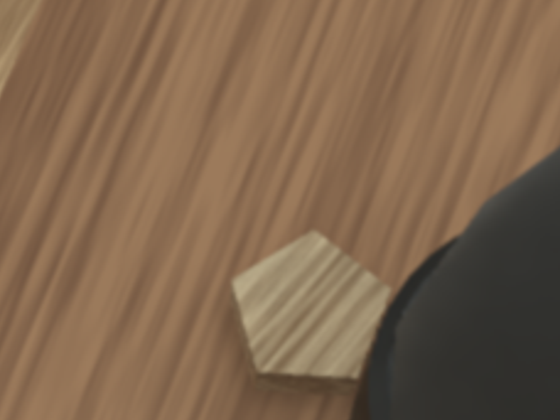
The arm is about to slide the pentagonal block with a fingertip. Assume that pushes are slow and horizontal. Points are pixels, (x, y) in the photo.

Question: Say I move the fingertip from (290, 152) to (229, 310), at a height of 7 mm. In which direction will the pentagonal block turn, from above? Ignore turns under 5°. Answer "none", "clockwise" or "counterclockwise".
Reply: counterclockwise
